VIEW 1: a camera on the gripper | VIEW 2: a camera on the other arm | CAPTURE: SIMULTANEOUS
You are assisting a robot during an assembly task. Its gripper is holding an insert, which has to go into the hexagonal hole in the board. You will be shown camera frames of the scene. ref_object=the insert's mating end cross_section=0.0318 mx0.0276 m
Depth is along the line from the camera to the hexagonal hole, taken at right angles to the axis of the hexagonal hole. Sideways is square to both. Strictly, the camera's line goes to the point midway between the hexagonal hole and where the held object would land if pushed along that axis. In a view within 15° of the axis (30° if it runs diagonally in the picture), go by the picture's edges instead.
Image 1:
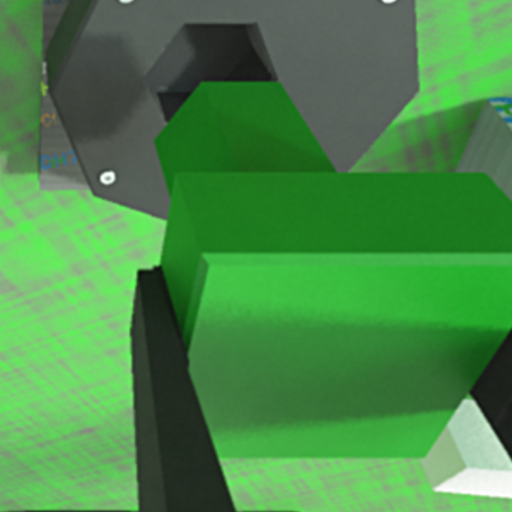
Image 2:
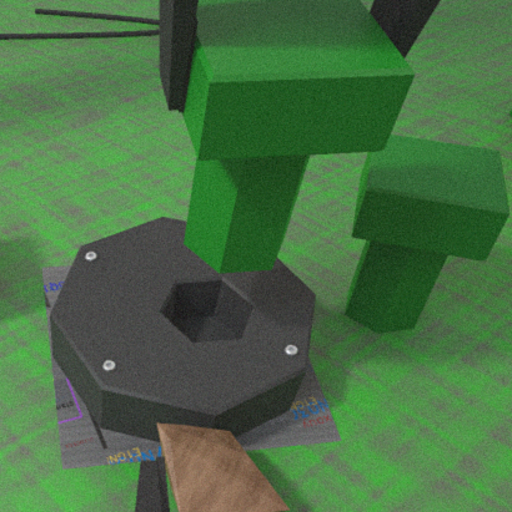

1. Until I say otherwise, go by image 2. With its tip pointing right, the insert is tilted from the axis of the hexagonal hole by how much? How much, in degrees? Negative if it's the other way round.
0

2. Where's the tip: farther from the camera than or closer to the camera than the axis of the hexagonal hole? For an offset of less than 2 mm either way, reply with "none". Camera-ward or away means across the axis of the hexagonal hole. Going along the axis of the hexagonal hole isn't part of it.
none

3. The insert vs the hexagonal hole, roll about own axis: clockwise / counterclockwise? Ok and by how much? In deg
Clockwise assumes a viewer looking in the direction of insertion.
0°
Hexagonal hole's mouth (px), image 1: (208, 79)
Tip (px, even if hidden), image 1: (227, 139)
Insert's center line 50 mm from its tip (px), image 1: (302, 308)
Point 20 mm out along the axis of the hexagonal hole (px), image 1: (227, 120)
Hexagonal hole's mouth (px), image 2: (208, 308)
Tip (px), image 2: (234, 242)
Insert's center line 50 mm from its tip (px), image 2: (272, 79)
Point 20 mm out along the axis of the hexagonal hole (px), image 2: (218, 264)
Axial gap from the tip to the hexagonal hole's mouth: 30 mm
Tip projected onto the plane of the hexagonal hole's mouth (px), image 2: (218, 311)
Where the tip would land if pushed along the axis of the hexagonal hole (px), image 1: (198, 73)
